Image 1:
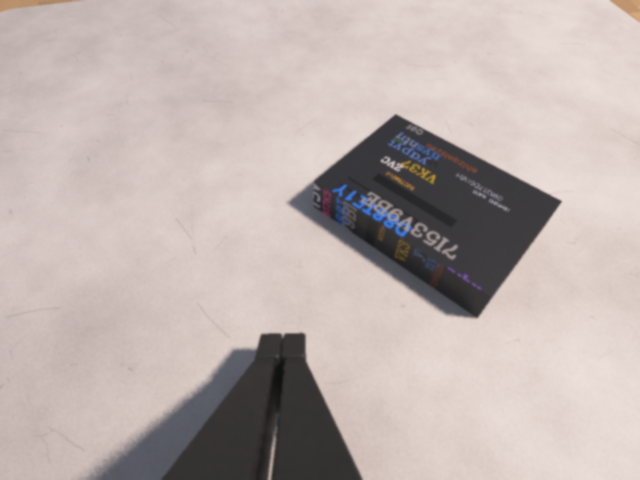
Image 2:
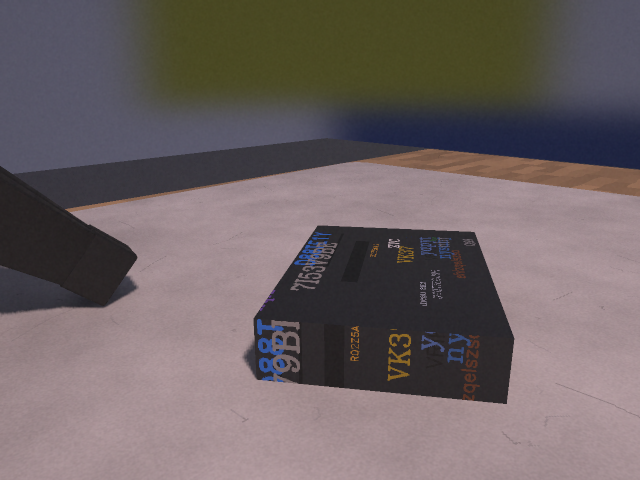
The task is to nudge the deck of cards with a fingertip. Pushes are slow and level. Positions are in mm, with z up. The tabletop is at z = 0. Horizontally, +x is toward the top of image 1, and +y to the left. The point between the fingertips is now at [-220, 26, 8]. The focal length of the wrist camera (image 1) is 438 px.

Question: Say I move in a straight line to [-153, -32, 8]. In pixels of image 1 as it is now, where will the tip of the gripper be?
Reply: [425, 209]

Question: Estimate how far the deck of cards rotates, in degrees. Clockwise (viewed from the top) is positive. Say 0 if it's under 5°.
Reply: 0

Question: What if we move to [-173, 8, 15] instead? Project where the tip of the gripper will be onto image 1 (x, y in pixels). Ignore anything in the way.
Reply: [333, 237]

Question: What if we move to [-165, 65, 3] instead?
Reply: [196, 238]

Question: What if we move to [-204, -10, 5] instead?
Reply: [381, 320]

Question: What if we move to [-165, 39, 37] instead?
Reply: [250, 182]
